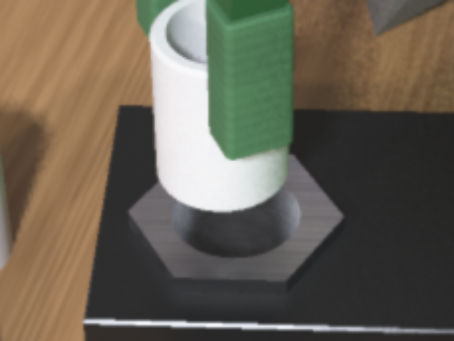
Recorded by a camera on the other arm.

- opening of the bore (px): (235, 213)
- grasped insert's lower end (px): (222, 166)
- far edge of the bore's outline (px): (234, 172)
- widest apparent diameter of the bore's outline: 129 px
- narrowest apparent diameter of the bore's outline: 86 px
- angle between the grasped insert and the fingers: 0°
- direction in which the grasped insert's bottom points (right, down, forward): [0.01, 0.71, 0.71]
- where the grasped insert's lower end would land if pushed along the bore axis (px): (224, 226)
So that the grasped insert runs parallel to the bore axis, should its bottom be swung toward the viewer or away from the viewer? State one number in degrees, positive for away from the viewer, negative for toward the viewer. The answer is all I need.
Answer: -2
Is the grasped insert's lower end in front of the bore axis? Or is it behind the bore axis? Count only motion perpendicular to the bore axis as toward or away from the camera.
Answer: in front
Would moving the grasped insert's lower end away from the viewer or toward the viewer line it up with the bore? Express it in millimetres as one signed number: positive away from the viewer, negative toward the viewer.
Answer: 3
